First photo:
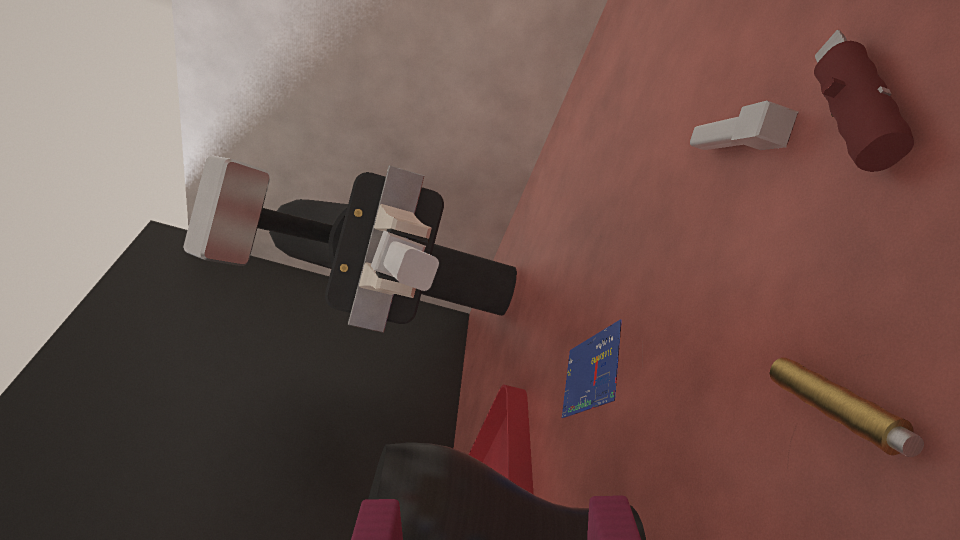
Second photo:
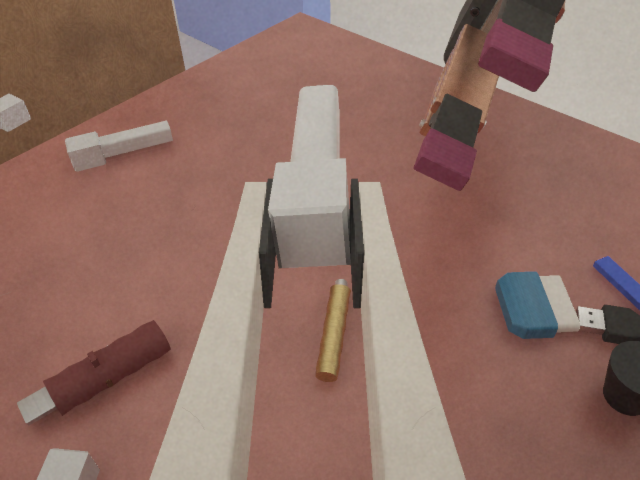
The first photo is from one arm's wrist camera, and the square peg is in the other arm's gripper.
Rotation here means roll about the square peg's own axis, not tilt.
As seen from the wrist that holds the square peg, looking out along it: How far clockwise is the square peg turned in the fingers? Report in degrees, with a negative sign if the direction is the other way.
-5
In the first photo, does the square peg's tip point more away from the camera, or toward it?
toward
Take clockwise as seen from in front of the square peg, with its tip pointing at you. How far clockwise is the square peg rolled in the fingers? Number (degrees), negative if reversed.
5
